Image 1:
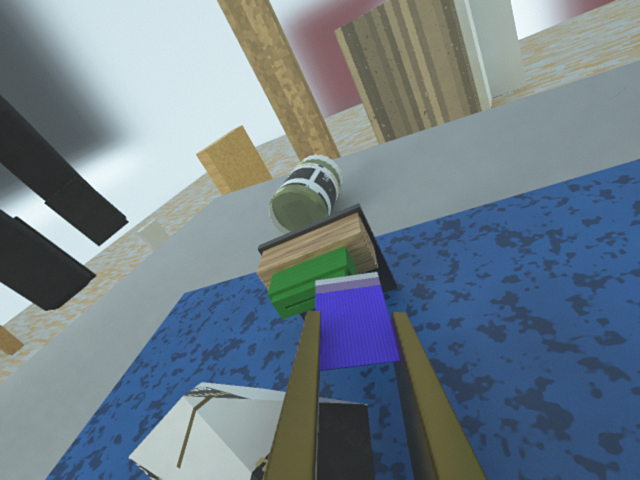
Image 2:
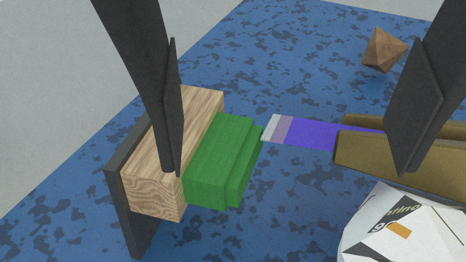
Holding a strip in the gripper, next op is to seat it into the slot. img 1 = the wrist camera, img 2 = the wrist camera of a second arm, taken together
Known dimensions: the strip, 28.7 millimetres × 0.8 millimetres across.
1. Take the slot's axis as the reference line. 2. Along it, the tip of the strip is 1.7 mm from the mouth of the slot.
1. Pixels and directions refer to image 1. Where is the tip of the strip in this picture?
(346, 276)
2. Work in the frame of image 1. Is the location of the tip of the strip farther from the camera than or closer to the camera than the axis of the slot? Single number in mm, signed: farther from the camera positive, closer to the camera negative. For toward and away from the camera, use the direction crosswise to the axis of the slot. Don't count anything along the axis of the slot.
-14
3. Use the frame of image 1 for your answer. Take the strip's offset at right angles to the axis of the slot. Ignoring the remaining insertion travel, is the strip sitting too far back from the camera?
No.
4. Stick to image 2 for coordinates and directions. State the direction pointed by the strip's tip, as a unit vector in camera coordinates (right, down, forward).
[-0.96, -0.16, 0.23]
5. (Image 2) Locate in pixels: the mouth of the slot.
(251, 165)
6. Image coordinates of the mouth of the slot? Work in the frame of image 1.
(312, 298)
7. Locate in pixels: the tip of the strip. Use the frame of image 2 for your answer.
(267, 126)
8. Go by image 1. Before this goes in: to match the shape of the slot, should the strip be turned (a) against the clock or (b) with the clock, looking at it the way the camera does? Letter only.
a
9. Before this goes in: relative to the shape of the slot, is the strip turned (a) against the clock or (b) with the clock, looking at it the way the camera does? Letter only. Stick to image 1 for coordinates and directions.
b
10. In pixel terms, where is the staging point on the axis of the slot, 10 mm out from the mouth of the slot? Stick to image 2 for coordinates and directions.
(273, 169)
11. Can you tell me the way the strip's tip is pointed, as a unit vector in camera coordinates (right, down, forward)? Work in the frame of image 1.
[-0.01, -0.46, 0.89]
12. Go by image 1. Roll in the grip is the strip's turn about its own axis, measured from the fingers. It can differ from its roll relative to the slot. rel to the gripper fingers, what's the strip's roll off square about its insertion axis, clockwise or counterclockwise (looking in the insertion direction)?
counterclockwise
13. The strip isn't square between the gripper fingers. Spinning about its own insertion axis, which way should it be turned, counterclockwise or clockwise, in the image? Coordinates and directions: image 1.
clockwise
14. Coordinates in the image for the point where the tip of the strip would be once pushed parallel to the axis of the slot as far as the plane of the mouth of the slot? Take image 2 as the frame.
(263, 125)
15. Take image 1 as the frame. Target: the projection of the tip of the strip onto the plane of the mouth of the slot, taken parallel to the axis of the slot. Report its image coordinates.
(346, 274)
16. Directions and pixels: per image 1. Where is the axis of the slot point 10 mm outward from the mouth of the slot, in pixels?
(311, 312)
